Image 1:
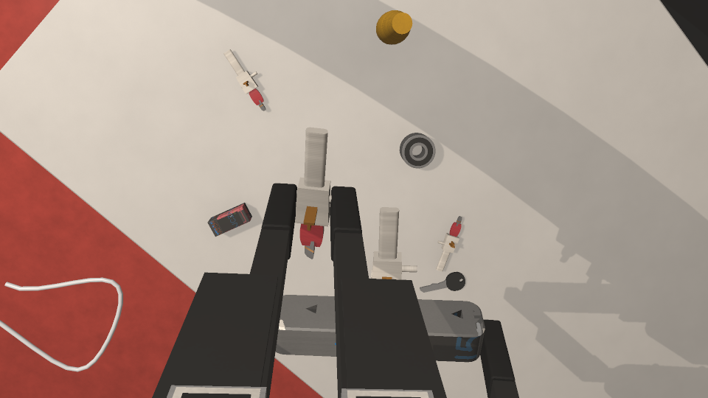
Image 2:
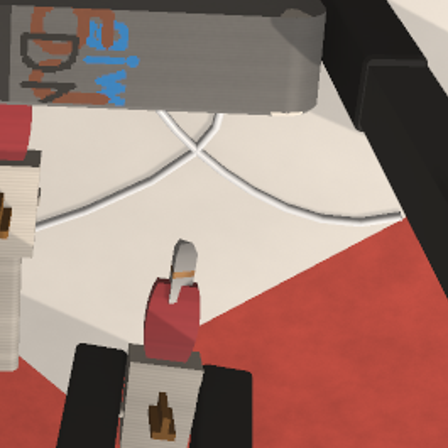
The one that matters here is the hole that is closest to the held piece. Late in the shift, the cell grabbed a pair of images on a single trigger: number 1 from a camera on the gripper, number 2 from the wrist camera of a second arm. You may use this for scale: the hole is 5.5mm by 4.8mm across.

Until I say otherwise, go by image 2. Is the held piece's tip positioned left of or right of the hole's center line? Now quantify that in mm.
Left, 0.4 mm
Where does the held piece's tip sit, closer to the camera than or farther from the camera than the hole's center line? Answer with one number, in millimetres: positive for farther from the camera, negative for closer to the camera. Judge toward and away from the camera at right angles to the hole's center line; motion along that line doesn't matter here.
0.7
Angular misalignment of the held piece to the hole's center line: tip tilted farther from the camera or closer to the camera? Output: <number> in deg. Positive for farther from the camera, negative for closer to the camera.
7
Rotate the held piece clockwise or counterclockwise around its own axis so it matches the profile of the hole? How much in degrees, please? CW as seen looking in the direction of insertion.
Can't tell exactly from this view: somewhere between 25 deg clockwise and 5 deg counterclockwise. I'd look again from closer, or from another side.
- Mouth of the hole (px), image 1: [313, 308]
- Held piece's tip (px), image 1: [310, 256]
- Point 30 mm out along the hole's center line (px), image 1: [309, 254]
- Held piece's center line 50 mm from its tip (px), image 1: [315, 155]
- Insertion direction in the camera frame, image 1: [0.00, 0.85, 0.53]
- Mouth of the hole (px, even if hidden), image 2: [198, 87]
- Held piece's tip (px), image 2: [184, 242]
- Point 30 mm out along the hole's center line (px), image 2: [186, 253]
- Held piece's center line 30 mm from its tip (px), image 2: [157, 405]
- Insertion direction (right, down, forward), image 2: [0.05, -0.96, -0.26]
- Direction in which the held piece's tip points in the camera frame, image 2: [0.15, -0.98, -0.14]
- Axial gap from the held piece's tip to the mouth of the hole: 28.2 mm
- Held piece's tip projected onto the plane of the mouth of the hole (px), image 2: [195, 85]
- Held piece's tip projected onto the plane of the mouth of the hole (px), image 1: [313, 307]
